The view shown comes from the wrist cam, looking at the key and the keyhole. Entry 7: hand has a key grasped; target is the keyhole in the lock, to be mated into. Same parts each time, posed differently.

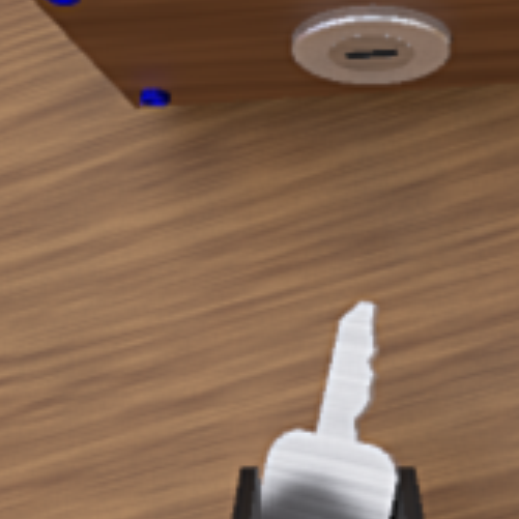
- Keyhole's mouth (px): (371, 54)
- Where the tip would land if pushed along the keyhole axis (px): (370, 50)
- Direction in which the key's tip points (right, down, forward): [0.21, -0.97, 0.12]

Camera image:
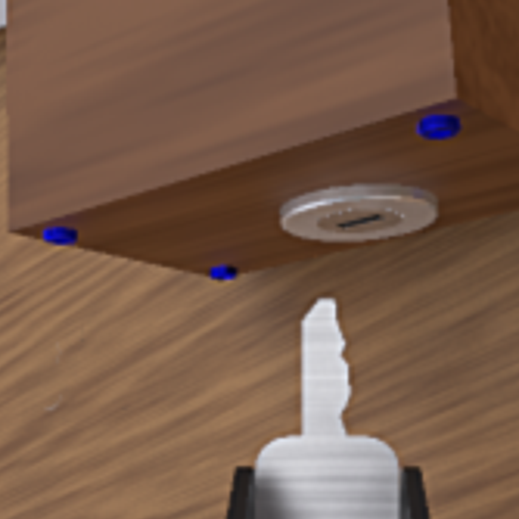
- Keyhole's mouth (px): (360, 221)
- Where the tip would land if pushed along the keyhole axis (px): (322, 211)
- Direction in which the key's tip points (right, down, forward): [0.00, -0.99, 0.16]

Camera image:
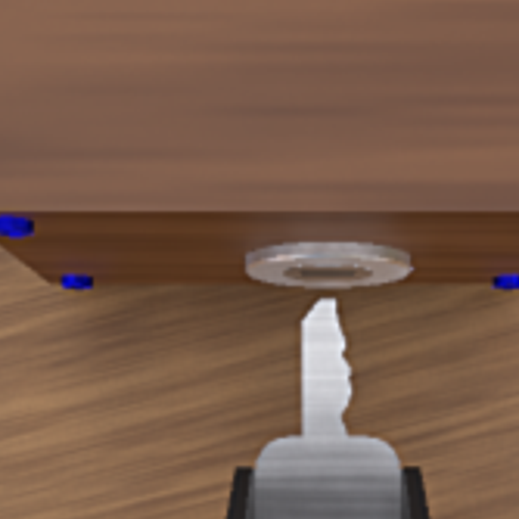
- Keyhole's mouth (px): (327, 273)
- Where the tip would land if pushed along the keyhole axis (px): (327, 273)
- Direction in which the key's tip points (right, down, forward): [0.00, -0.99, 0.16]

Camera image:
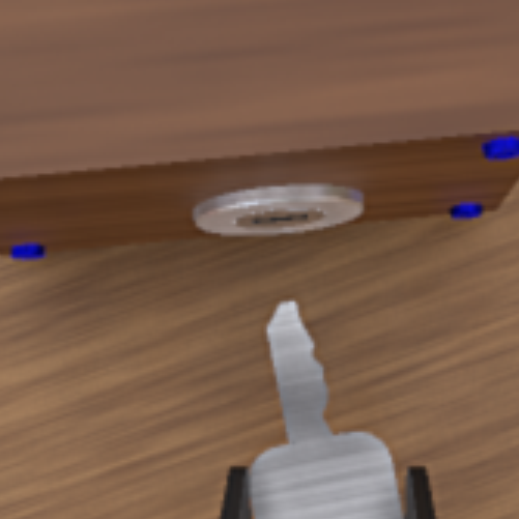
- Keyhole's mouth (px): (280, 218)
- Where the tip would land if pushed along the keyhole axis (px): (280, 221)
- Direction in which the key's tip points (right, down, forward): [-0.19, -0.98, 0.08]
